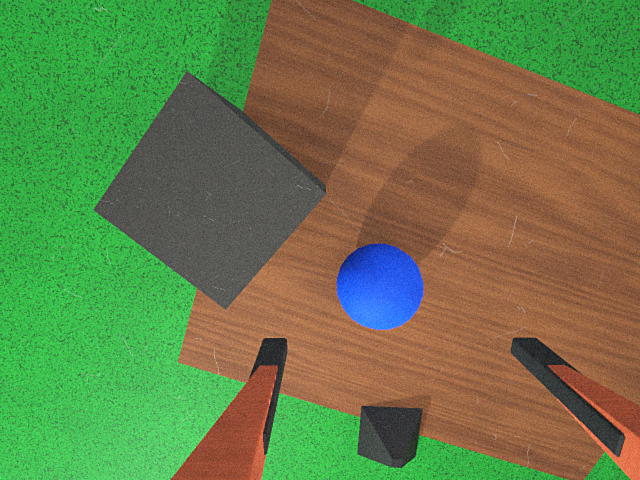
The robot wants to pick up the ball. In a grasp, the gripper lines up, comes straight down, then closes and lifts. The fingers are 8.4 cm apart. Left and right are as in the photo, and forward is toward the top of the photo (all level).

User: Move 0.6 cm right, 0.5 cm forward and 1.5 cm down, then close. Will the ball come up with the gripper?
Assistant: No

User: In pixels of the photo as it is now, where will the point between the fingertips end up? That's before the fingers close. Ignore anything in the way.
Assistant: (403, 313)

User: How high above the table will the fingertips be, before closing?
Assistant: 5.4 cm

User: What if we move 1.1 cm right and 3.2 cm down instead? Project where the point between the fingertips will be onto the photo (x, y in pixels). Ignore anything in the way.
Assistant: (403, 306)

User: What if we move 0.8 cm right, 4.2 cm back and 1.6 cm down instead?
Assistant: (400, 403)

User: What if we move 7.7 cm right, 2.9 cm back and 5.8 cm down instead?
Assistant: (500, 332)

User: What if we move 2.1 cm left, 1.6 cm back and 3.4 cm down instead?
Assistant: (338, 332)

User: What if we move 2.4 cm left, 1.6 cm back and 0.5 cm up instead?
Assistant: (335, 389)

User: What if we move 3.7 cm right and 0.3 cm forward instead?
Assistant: (498, 338)

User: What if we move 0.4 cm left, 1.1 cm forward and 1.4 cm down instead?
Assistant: (381, 302)
